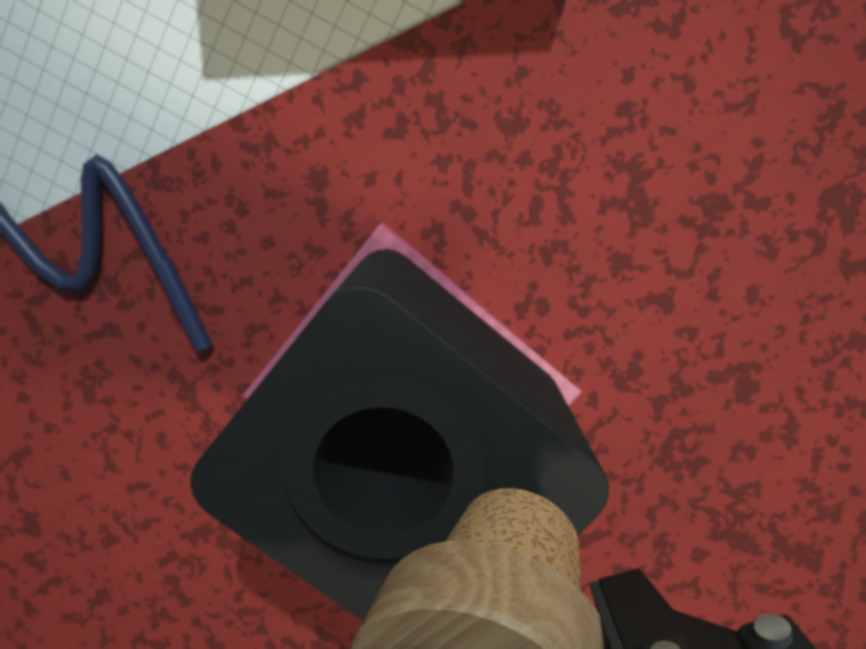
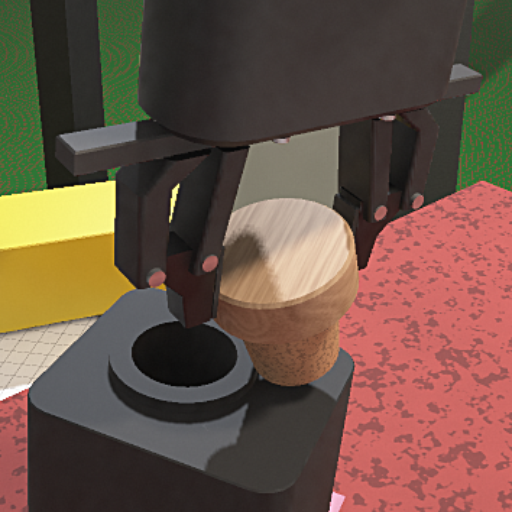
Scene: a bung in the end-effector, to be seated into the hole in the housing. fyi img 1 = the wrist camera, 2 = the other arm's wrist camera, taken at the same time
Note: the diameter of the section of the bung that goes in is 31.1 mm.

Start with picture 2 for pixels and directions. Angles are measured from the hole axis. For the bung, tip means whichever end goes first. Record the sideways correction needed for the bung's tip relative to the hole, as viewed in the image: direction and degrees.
Left, 14°
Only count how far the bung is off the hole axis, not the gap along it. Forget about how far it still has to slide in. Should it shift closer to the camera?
No
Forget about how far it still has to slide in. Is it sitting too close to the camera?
Yes
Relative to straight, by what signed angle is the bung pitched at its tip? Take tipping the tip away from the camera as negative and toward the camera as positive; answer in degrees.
-12°
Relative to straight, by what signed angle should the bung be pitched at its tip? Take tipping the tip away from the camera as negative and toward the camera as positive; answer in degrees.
+12°
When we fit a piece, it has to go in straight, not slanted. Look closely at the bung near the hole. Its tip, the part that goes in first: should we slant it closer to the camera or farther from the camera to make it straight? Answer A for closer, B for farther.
A
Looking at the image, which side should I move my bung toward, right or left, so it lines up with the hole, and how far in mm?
Left, 32.9 mm
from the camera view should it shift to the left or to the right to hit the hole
to the left
